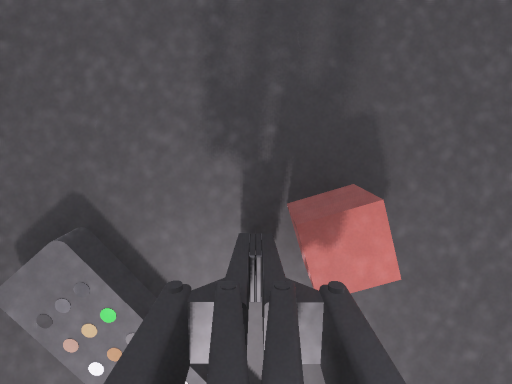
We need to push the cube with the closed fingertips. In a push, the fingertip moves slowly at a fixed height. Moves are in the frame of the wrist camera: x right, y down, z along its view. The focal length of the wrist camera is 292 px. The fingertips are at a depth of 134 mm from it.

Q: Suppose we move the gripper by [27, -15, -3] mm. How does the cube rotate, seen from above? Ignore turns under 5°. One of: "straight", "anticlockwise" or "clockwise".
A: clockwise

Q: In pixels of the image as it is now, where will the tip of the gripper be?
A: [314, 220]

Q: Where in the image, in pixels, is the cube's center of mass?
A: [337, 237]

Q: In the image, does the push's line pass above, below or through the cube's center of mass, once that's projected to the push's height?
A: Above it
